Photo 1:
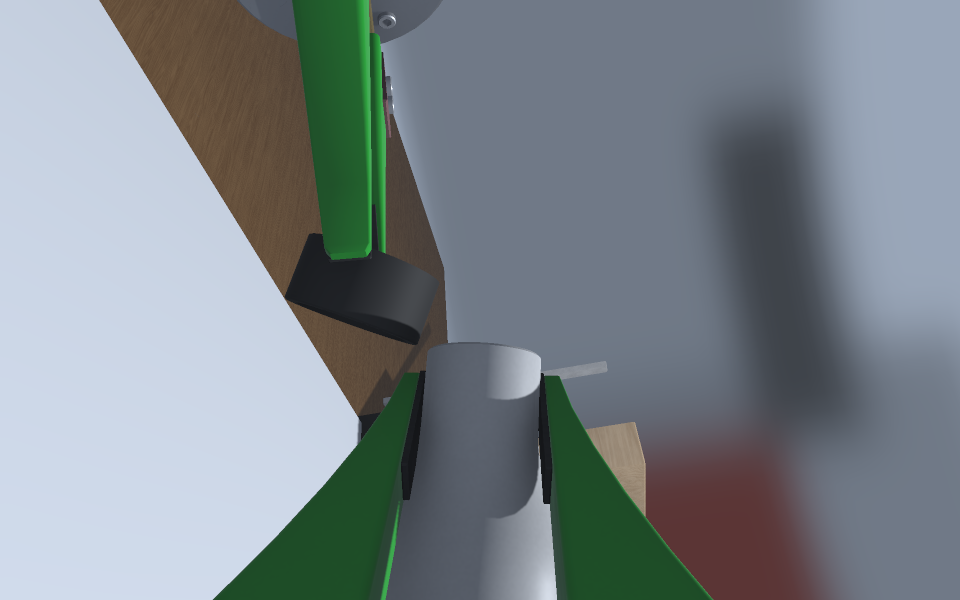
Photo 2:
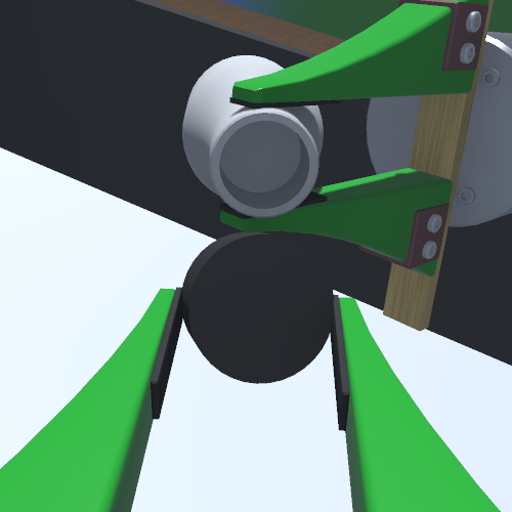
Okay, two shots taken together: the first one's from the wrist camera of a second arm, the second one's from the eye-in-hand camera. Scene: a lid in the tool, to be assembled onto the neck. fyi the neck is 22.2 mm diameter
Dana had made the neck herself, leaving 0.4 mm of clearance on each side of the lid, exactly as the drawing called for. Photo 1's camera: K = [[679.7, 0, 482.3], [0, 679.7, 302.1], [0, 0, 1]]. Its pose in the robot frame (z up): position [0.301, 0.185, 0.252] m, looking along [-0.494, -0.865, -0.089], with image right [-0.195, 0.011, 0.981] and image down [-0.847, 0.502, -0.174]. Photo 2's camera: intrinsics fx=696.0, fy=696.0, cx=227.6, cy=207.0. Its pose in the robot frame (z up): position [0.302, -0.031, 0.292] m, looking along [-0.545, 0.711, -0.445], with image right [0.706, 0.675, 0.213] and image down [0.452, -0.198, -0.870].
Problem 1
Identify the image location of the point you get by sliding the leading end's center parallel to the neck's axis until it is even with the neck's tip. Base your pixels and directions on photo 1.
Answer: (348, 347)
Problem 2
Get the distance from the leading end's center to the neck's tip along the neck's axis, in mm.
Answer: 5.0 mm
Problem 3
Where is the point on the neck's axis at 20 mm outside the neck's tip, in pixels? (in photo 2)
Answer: (273, 189)
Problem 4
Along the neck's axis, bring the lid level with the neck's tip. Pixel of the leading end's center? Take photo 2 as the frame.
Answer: (247, 289)
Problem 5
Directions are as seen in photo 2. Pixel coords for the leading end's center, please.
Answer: (248, 299)
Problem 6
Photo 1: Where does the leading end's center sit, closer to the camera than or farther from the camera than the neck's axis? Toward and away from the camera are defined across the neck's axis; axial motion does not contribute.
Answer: farther
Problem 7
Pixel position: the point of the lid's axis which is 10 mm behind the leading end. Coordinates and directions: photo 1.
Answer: (368, 276)
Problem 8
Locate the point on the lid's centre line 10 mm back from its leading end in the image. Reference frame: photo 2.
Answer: (259, 306)
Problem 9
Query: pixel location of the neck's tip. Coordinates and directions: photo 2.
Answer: (264, 165)
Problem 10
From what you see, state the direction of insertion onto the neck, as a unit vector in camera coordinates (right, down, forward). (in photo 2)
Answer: [-0.03, -0.26, 0.96]
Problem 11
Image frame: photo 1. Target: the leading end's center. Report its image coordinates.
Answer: (351, 322)
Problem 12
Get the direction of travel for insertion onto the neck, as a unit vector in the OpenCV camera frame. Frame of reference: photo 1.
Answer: [-0.07, 0.96, -0.28]
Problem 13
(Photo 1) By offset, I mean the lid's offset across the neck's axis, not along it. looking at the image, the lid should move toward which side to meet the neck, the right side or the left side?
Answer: the right side
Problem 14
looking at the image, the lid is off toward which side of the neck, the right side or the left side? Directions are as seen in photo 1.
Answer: the left side
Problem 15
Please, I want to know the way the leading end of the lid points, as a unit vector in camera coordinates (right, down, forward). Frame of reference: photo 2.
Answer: [-0.18, -0.01, 0.98]
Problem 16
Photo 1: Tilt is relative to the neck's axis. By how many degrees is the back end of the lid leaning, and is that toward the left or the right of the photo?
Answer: 14°, toward the right.
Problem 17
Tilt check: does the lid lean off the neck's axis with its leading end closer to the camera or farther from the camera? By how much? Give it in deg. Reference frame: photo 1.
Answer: farther, 9°
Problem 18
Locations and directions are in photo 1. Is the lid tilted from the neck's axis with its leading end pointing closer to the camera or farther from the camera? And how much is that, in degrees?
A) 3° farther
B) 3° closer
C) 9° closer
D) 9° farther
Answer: D
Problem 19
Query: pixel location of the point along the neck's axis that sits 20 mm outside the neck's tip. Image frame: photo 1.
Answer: (490, 258)
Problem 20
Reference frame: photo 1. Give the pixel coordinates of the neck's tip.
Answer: (484, 354)
